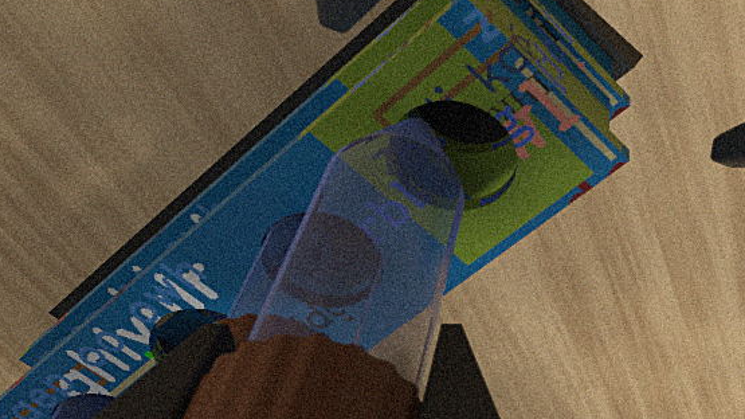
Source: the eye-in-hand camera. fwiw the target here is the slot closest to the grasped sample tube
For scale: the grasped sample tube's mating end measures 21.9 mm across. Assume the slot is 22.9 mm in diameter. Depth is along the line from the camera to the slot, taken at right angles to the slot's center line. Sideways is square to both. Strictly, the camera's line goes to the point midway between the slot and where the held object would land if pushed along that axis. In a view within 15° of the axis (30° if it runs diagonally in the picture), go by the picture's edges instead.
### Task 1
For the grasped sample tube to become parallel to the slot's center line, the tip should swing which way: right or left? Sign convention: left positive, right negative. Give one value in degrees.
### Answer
0
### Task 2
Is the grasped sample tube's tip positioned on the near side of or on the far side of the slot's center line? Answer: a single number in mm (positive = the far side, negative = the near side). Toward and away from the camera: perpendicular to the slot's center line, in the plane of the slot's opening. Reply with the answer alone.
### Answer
-4.1
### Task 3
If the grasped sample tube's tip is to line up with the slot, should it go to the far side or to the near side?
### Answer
Far side
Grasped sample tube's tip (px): (415, 131)
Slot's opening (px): (452, 157)
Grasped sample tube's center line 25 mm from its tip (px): (387, 214)
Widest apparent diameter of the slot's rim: 131 px
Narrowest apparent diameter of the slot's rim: 108 px
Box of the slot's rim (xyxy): [387, 100, 517, 210]
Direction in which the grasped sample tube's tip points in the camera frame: [0.00, -0.58, 0.82]
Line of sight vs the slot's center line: 33°
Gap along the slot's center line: 2.0 mm
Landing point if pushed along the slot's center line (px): (417, 125)
